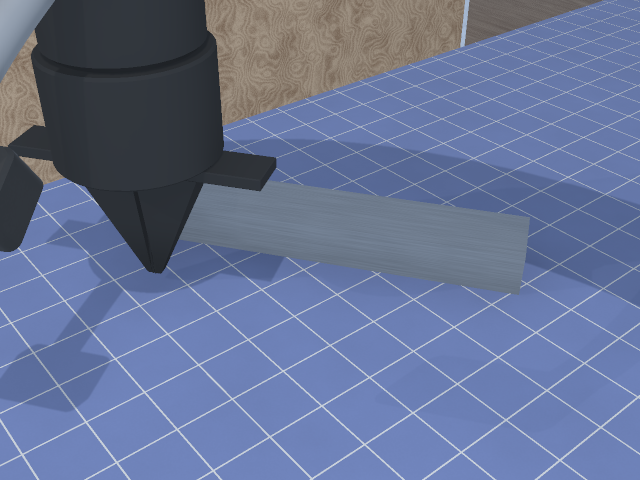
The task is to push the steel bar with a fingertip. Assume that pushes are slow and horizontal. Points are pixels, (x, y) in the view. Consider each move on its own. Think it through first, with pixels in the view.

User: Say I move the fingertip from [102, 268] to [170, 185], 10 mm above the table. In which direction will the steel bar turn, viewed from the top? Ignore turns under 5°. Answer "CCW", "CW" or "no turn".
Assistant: Center of mass: [327, 225]
Looking along the push, its line passes 103 mm left of the center of mass.
Pushing on the left turns it clockwise.
Answer: CW

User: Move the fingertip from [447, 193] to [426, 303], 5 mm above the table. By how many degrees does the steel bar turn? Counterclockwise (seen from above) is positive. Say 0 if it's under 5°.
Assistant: Center of mass: [327, 225]
Looking along the push, its line passes 61 mm left of the center of mass.
Pushing on the left turns it clockwise.
Answer: -33

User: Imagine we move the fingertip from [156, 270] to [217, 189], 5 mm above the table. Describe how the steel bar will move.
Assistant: Center of mass: [327, 225]
Looking along the push, its line passes 77 mm left of the center of mass.
Pushing on the left turns it clockwise.
Answer: It slides, and turns clockwise by about 25° (seen from above).

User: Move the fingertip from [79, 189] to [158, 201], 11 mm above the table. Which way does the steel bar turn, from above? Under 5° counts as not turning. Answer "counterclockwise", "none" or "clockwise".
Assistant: Center of mass: [327, 225]
The line of the push goes through the center of mass.
That leaves almost no lever to turn it.
Answer: none
